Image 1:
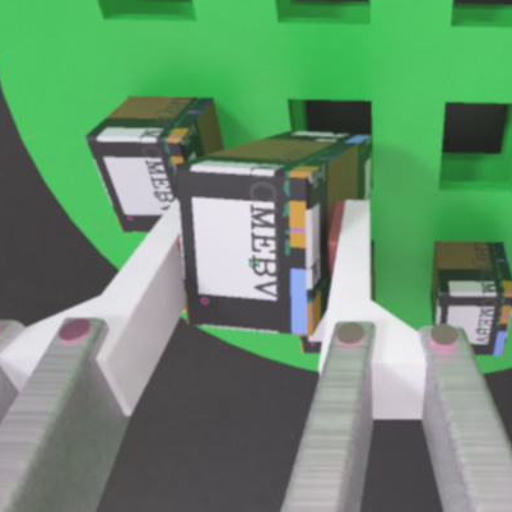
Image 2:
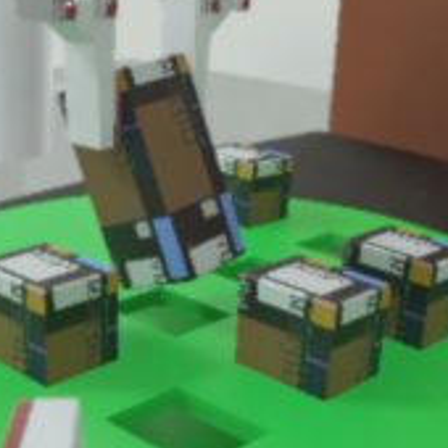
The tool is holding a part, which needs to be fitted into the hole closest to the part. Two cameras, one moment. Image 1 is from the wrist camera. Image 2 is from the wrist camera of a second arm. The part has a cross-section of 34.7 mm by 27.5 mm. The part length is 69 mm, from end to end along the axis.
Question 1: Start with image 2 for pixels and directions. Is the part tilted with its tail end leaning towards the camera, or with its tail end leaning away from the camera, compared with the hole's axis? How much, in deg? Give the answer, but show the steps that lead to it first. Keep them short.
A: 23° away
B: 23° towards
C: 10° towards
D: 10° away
If it were straight, the part would be seen about 70° from end-on
It's seen about 80° from end-on
Its tail end leans 80 - 70 = 10° away from the camera, so its leading end points towards the camera
=> D

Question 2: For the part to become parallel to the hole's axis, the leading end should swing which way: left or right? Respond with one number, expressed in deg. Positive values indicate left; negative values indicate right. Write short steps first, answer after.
Leading end at (183, 272)
50 mm back along its center line: (136, 128)
If it were straight, that would be at (189, 124)
The difference has a component of 53.0 px left
At about 3.16 px/mm, that's 53.0 / 3.16 = 16.8 mm
Its tail end leans asin(16.8 / 50) = 20° that way, so its leading end points right
=> +20

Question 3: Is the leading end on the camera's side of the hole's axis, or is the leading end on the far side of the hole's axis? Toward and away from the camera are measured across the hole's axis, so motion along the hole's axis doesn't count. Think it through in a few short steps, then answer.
Image 2: leading end at (183, 272), hole at (168, 310)
Image 1: leading end at (329, 185), hole at (332, 146)
Let g be the gap along the axis, d the offset away from image 2's camera, and s the offset to the right in image 2
s ≈ 4.7 mm
In image 2 it looks 12.6 mm out along the axis: 0.92 g + 0.38 d = 12.6
In image 1 it looks 12.6 mm out along the axis: 0.49 g - 0.75 d + 0.45 s = 12.6
Solving: g = 15.3 mm, d = -4.0 mm
=> camera's side
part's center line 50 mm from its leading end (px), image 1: (277, 227)
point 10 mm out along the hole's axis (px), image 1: (329, 161)
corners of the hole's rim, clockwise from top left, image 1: (287, 98), (371, 100), (373, 189), (298, 188)
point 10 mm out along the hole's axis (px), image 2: (168, 283)
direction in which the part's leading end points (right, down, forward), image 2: [0.29, 0.90, 0.33]
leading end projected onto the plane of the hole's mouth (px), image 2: (181, 315)
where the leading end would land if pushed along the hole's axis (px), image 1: (334, 161)

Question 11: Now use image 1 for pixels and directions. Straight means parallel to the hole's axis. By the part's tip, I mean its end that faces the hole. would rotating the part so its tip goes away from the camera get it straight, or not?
no
